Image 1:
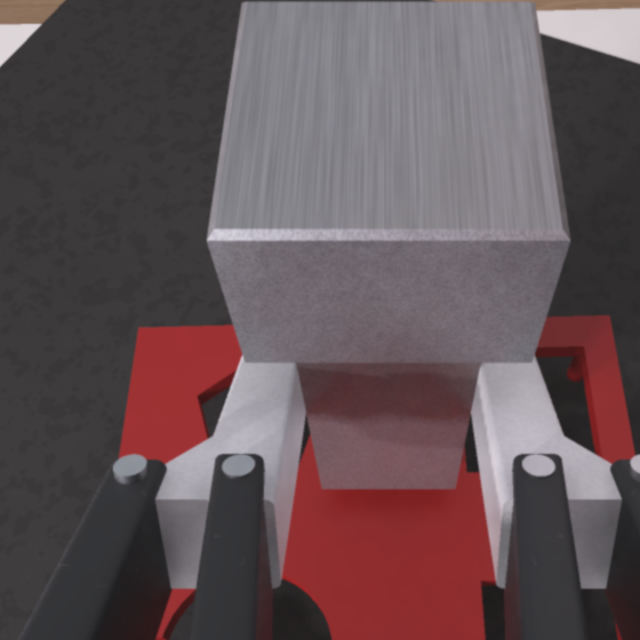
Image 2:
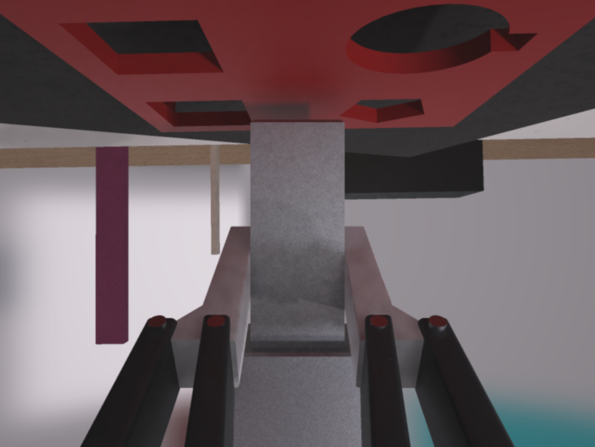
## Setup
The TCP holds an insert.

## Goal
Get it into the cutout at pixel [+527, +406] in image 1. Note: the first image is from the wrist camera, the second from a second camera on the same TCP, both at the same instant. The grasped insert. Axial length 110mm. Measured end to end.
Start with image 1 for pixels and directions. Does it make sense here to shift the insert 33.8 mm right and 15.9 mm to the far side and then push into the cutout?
No. Tilt the insert's back end 2° to the near side, pivoting on its tip. Then make that move, and slide it straight in.
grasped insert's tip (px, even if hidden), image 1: [388, 428]
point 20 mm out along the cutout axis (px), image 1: [538, 374]
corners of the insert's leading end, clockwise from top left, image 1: [332, 376], [445, 376], [449, 486], [327, 486]
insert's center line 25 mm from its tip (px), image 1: [388, 384]
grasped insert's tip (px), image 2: [297, 128]
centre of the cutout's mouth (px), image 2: [204, 114]
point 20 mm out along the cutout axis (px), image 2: [204, 165]
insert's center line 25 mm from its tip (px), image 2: [297, 196]
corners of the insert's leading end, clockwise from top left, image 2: [254, 119], [340, 119], [333, 136], [261, 136]
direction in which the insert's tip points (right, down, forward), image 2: [0.00, -1.00, 0.00]
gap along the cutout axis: 8.3 mm
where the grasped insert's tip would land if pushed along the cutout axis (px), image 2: [297, 106]
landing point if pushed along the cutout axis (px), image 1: [389, 440]
